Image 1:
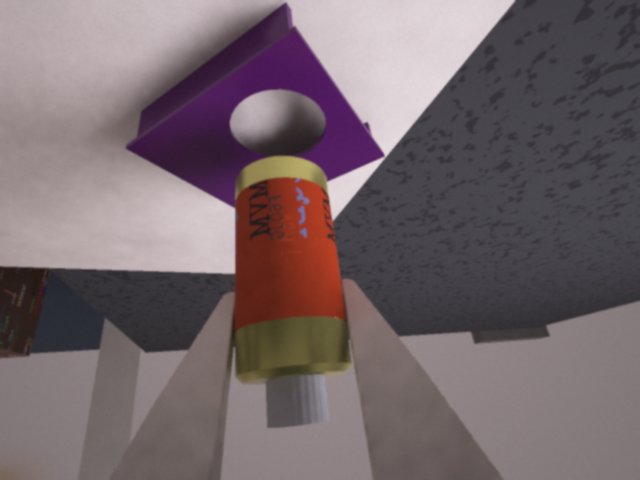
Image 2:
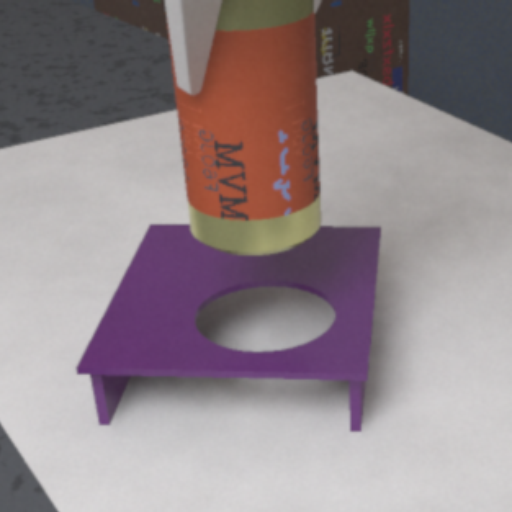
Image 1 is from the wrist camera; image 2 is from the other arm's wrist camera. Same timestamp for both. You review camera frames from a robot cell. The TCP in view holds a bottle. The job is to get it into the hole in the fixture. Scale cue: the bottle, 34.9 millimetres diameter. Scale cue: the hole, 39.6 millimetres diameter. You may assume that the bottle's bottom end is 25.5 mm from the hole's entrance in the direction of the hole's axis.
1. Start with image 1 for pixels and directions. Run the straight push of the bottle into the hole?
Yes. It's lined up and straight, so slide it straight in.
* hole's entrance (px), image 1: (279, 129)
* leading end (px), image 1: (281, 181)
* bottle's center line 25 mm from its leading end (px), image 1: (285, 239)
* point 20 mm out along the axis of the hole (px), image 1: (281, 168)
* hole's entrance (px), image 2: (265, 314)
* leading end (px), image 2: (256, 229)
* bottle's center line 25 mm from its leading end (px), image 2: (250, 139)
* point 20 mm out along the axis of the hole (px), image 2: (260, 249)
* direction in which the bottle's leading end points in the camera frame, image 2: [0.02, 0.83, 0.56]
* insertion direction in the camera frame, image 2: [0.02, 0.83, 0.56]
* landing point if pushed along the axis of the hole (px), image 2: (262, 311)
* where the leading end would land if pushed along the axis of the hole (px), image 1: (278, 131)
